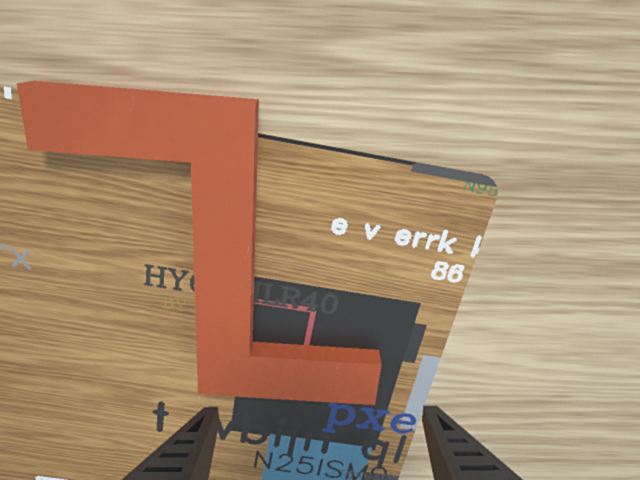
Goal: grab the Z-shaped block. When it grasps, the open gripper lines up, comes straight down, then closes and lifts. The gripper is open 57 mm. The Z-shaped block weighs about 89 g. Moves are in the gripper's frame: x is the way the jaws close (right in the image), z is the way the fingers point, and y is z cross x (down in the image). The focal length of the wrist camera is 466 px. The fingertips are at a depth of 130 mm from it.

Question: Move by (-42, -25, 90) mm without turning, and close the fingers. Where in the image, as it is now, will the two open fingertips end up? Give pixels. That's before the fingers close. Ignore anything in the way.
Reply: (157, 218) and (288, 217)

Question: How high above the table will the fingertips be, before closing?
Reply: 19 mm

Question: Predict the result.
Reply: The fingers miss it, and close on air.

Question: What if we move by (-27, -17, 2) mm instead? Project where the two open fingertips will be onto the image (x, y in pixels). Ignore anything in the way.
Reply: (113, 360) and (325, 359)

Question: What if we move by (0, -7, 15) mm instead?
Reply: (226, 360) and (414, 359)
